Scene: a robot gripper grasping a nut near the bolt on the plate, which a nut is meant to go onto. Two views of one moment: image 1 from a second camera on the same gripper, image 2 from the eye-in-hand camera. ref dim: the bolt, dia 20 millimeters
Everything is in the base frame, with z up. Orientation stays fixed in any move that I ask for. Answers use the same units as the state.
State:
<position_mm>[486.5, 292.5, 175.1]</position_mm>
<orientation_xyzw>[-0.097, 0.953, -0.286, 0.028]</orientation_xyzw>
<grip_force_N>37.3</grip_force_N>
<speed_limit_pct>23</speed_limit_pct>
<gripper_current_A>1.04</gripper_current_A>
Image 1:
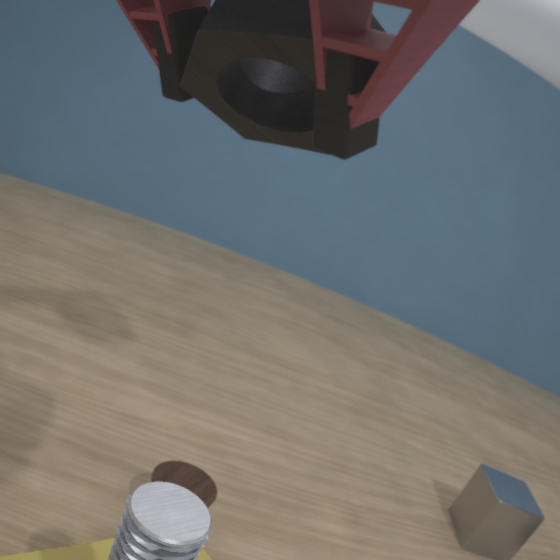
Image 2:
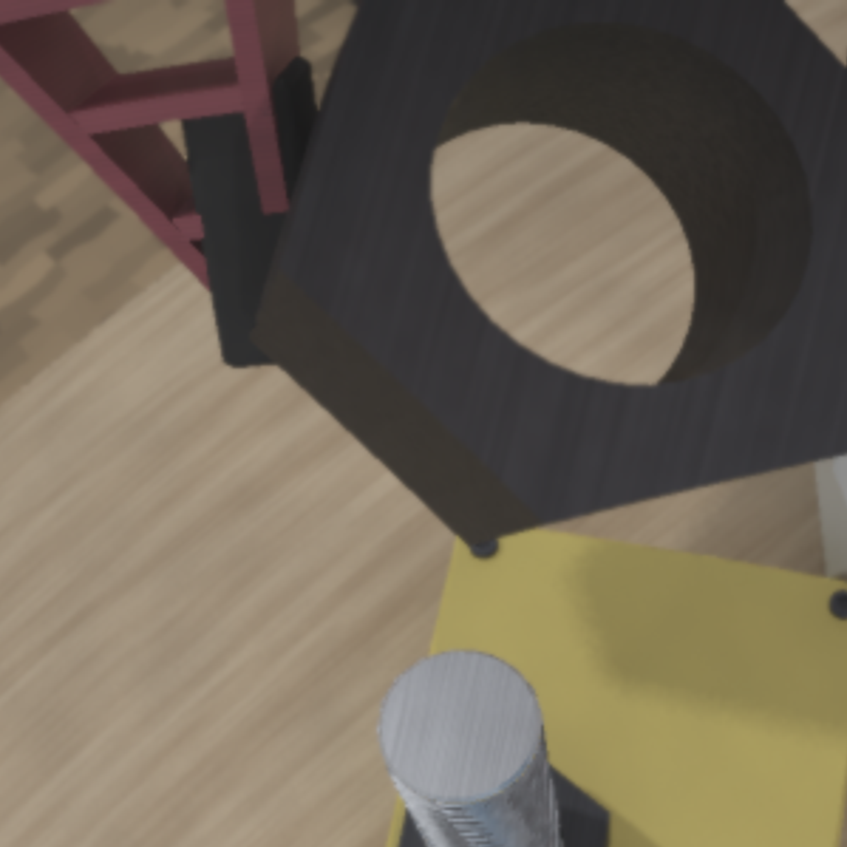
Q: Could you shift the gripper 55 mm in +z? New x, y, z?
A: [486.5, 292.5, 230.1]
